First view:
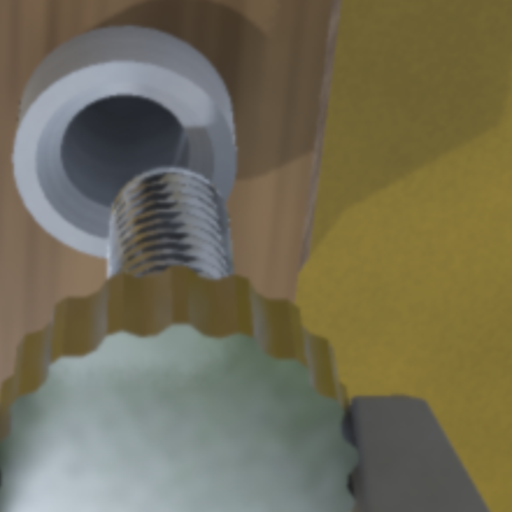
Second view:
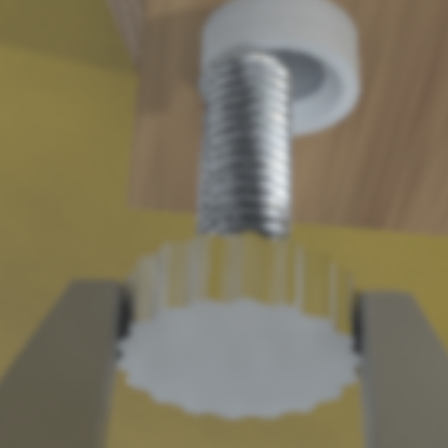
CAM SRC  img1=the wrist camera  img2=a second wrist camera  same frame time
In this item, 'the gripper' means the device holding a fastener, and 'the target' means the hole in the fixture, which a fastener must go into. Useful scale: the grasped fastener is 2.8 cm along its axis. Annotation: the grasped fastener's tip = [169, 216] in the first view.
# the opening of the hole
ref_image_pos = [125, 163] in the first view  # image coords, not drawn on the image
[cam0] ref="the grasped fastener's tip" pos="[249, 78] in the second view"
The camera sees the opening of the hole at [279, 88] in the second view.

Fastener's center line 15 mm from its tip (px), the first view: [172, 341]
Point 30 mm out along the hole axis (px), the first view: [118, 436]
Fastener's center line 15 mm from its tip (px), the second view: [243, 218]
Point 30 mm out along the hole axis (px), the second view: [273, 388]
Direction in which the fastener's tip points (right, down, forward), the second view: [0.03, -0.73, 0.69]
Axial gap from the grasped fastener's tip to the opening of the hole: 1.5 mm
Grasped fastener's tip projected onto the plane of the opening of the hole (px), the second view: [249, 65]
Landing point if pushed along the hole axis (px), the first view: [169, 205]
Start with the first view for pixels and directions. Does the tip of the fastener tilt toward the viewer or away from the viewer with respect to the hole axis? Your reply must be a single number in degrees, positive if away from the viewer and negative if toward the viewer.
0
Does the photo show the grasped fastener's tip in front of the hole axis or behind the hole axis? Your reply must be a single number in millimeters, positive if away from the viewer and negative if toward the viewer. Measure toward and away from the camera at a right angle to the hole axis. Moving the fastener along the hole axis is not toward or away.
3.2
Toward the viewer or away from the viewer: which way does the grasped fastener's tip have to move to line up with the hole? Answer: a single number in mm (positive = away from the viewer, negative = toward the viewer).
-3.2
